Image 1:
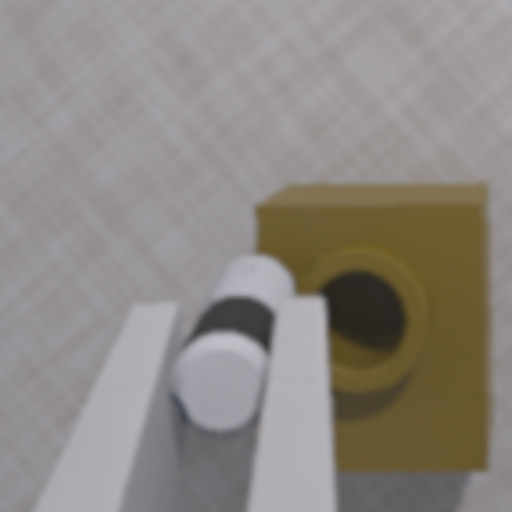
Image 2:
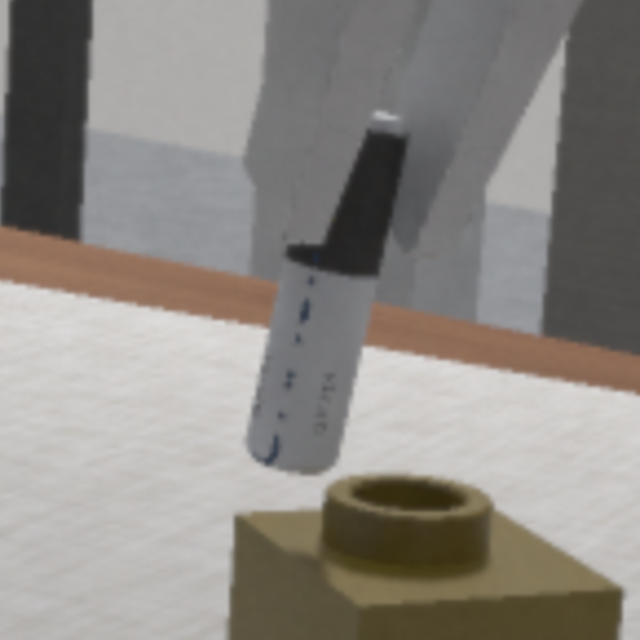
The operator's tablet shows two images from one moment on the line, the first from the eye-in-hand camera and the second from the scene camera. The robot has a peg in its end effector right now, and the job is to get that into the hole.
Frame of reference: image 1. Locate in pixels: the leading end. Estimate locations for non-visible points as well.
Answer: x=255, y=293
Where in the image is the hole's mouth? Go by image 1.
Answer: x=357, y=322
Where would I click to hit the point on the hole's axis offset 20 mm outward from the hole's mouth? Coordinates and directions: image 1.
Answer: x=333, y=359
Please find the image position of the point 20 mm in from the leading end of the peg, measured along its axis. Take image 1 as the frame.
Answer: x=241, y=331
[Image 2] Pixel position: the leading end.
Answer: x=288, y=464
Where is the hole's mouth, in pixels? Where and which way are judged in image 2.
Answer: x=409, y=494
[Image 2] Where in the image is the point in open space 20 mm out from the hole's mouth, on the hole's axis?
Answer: x=422, y=331
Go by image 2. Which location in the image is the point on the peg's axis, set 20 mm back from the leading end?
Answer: x=324, y=301
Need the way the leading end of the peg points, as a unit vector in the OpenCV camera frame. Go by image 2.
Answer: [-0.23, 0.96, 0.16]
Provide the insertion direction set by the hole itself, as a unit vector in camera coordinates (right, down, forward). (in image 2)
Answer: [-0.10, 0.97, 0.21]
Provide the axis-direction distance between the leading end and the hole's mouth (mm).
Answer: 3
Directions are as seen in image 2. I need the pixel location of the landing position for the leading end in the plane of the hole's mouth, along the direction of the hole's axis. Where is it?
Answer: x=286, y=489
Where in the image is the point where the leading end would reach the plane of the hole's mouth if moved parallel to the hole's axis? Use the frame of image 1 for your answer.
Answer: x=259, y=289
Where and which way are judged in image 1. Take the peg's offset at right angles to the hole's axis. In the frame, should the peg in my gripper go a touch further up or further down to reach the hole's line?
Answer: down
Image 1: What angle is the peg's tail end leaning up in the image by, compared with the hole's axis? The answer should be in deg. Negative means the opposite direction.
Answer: -1
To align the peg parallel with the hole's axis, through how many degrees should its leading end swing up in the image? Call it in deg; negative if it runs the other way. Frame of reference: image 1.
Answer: -1
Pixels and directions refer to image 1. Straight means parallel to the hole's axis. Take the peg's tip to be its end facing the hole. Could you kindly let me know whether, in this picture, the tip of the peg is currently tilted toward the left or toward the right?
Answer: The tip is tilted toward the left.
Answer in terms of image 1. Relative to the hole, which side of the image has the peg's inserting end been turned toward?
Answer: Left
